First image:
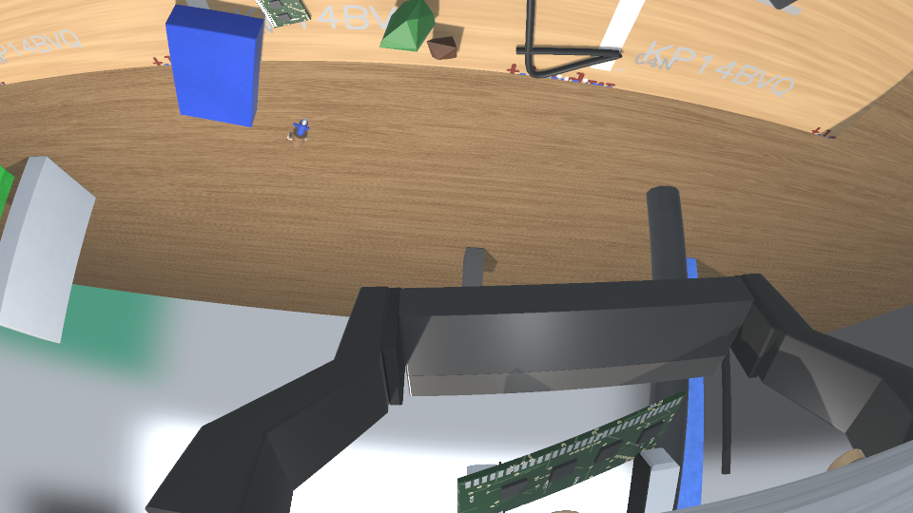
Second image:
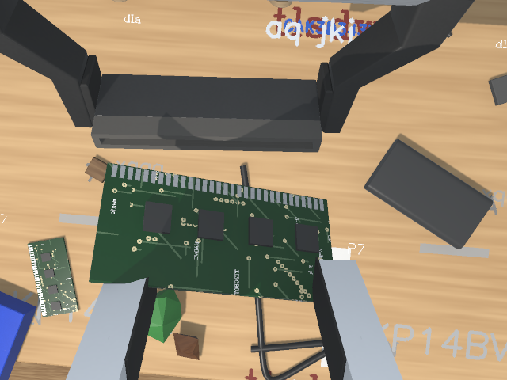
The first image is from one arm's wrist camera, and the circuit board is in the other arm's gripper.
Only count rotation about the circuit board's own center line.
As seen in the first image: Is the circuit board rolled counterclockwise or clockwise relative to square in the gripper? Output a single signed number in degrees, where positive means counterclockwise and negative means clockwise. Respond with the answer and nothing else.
18
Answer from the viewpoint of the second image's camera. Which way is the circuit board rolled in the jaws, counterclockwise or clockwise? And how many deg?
Clockwise, 18°
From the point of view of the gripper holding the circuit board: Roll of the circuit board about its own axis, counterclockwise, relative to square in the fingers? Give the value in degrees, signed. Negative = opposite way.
-18
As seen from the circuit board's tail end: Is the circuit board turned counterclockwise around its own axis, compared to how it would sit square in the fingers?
No
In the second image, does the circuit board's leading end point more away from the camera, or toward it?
Away
